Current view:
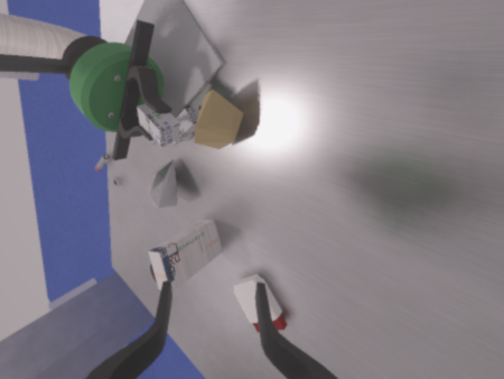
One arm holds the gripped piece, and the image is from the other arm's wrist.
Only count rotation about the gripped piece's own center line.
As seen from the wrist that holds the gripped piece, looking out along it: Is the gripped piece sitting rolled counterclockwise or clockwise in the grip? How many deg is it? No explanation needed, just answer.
20 deg clockwise
